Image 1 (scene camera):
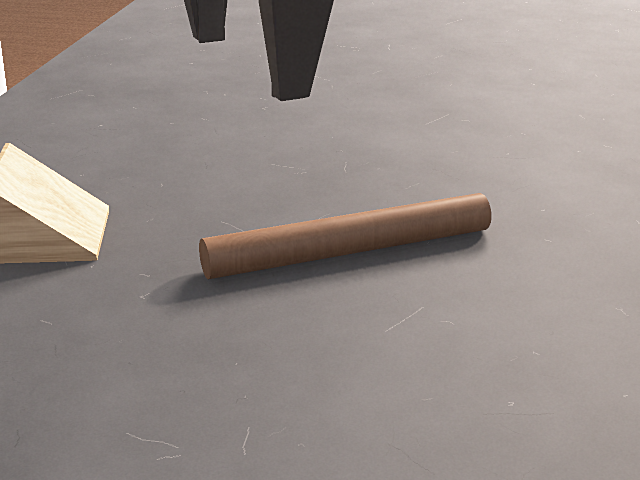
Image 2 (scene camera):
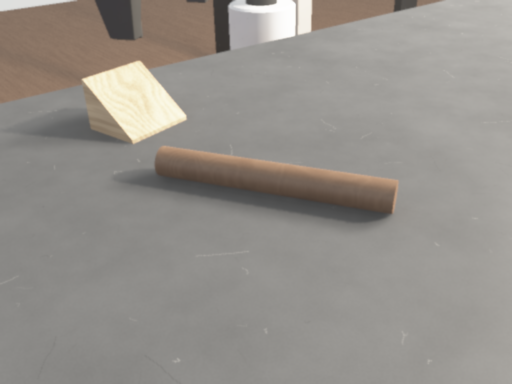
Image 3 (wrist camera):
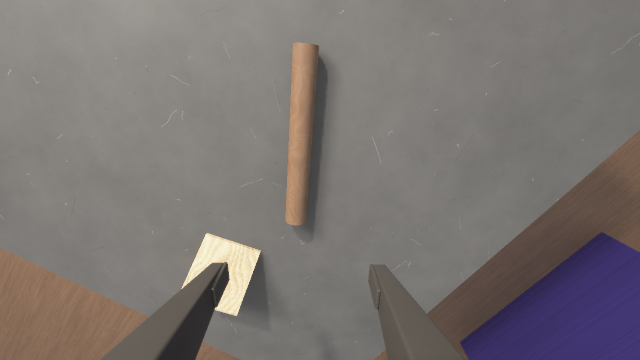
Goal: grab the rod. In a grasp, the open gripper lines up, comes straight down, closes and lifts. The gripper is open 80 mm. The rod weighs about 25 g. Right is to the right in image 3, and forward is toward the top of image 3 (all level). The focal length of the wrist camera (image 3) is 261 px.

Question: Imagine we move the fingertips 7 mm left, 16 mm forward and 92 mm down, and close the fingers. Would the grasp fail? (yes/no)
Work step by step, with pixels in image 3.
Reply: Open fingertips: (252, 184) and (343, 185)
Their height above the table: 8 mm
Way in: clear.
The fingers overlap it by 11 mm from their tips.
Width at the pads: 19 mm
Once gripped, the pads press on it head-on.
Weight: about 25 g
Center of mass: (300, 142), 38 mm horizontally from the middle of where it's gripped
The pads can hold that.
Answer: no

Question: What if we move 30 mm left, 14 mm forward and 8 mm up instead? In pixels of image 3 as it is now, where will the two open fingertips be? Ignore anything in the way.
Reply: (163, 259) and (316, 261)

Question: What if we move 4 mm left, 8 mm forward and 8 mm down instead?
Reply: (225, 250) and (361, 251)

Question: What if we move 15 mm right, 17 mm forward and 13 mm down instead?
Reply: (257, 231) and (391, 233)
